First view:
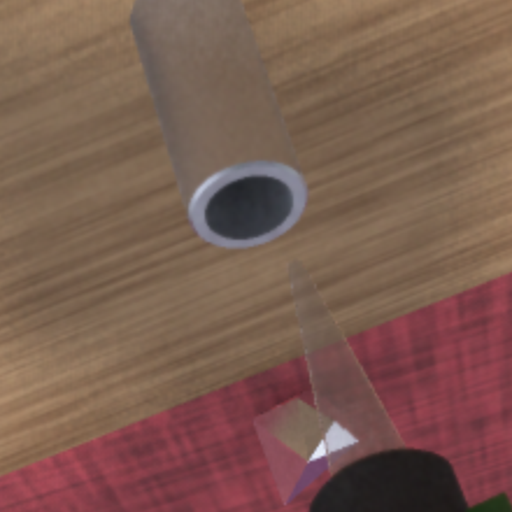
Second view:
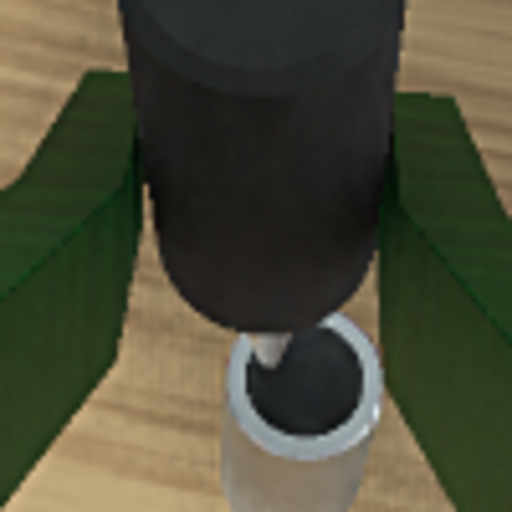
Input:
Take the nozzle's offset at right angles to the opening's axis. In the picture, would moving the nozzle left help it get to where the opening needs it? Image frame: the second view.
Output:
No
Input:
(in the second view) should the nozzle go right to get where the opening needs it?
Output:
yes
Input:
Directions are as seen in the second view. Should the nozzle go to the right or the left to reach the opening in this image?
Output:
The right
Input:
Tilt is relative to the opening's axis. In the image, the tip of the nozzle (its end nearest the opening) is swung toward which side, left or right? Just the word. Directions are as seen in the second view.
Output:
right
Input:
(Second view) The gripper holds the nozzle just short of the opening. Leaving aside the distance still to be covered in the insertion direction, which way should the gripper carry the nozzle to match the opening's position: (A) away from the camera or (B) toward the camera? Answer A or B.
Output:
A
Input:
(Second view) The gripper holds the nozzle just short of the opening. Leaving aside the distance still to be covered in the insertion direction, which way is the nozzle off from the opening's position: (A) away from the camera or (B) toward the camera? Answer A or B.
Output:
B
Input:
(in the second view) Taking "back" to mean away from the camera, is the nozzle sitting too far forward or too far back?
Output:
too far forward
